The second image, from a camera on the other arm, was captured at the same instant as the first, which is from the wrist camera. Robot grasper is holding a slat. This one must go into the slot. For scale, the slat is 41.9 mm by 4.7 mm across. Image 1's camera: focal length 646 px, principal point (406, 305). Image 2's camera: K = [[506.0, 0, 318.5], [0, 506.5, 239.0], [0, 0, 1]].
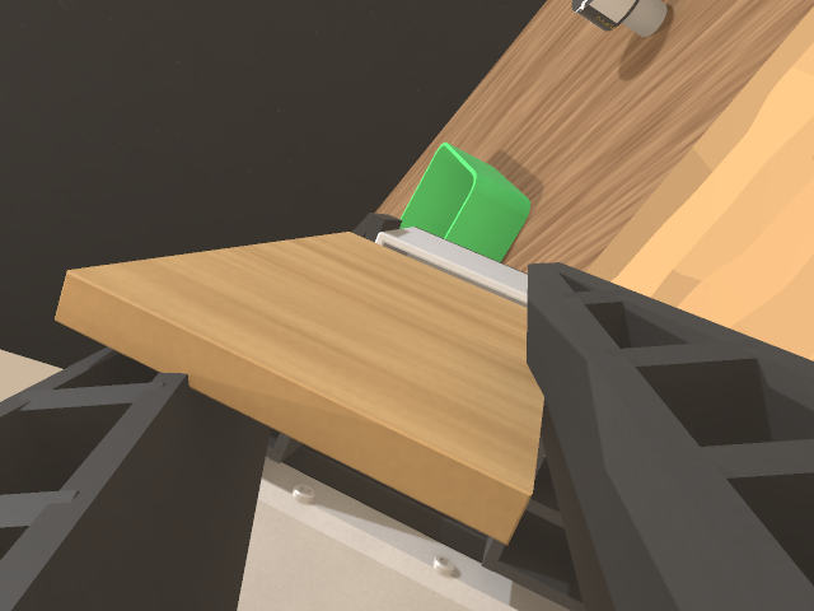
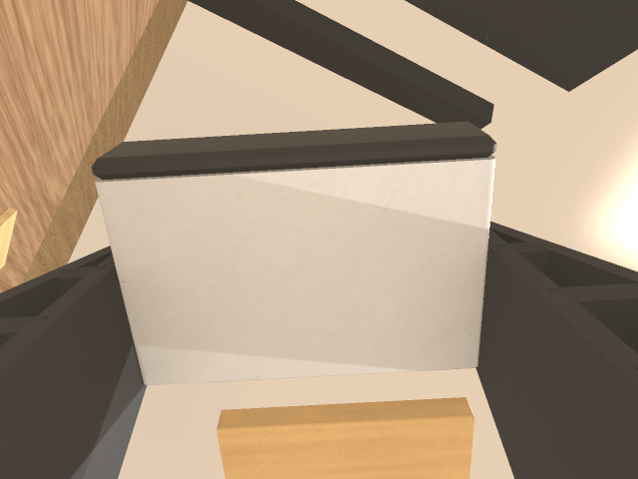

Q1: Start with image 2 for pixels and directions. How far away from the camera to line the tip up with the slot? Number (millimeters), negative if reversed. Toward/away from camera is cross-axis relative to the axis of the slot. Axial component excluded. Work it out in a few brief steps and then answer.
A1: Tip at (344, 412), slot at (310, 356)
Gap along the axis ≈ 13.6 mm
Pushed straight in, it lands at (341, 344)
Its miss has a component of 10.0 px away from the camera
Scale that way ≈ 3.94 px/mm
Offset = 10.0 / 3.94 = 2.5 mm
=> -2.5

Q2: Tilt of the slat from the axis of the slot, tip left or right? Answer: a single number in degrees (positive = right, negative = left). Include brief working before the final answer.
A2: Tip at (344, 412)
10 mm back along its center line: (346, 457)
If it were straight, that would be at (346, 457)
The difference has a component of 0.0 px left
At about 5.75 px/mm, that's 0.0 / 5.75 = 0.0 mm
Its rear end leans asin(0.0 / 10) = 0° that way
=> 0

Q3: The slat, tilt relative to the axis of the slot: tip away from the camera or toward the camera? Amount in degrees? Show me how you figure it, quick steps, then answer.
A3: Tip at (344, 412)
10 mm back along its center line: (346, 457)
If it were straight, that would be at (346, 457)
The difference has a component of 0.0 px toward the camera
At about 4.59 px/mm, that's 0.0 / 4.59 = 0.0 mm
Its rear end leans asin(0.0 / 10) = 0° that way
=> 0°

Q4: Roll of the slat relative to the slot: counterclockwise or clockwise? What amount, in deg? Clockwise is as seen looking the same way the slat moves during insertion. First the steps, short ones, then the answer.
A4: Across its tip, its midline runs from (218, 419) to (470, 405)
Matched to the slot, that would run from (218, 419) to (470, 405)
So it's rolled about 0°
=> 0°

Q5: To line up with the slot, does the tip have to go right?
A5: no

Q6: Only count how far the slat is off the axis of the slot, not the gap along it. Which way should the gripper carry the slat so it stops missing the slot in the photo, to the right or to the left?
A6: It should carry it to the left.

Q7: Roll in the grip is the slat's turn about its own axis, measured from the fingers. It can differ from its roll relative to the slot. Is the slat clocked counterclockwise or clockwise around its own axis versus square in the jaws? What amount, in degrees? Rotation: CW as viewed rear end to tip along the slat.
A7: clockwise, 26°
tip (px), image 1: (444, 285)
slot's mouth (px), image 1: (472, 298)
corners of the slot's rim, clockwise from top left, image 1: (383, 242), (578, 326), (565, 355), (372, 271)
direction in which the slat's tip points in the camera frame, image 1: [0.24, -0.15, 0.96]
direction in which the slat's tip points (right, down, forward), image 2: [-0.06, -0.91, -0.40]
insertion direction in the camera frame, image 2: [-0.06, -0.91, -0.40]
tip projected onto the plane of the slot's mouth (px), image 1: (456, 277)
